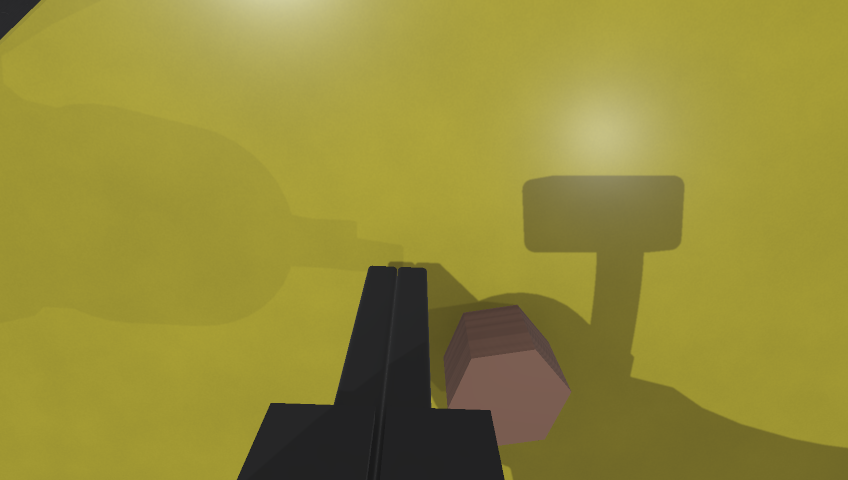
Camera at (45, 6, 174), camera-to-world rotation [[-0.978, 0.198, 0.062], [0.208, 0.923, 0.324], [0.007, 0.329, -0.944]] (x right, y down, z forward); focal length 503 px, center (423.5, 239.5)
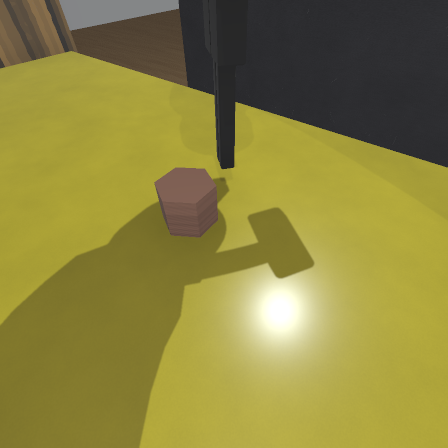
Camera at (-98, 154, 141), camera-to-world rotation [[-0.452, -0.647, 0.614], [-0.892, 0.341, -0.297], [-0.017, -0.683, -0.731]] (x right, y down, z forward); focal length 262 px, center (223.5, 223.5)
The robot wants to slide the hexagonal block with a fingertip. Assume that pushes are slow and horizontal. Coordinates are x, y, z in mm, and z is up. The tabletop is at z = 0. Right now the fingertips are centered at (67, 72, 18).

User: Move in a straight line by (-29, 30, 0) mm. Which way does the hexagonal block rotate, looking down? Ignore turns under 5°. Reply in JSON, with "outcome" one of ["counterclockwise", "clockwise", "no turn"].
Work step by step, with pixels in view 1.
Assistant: The push goes from (397, 280) to (495, 341).
In view 1, it goes mostly right.
The center of mass is at (501, 372).
The push's line passes above the center of mass.
Pushing right, above the center of mass, turns it clockwise.
Answer: {"outcome": "clockwise"}

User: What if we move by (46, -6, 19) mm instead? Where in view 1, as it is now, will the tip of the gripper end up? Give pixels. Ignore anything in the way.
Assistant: (244, 318)
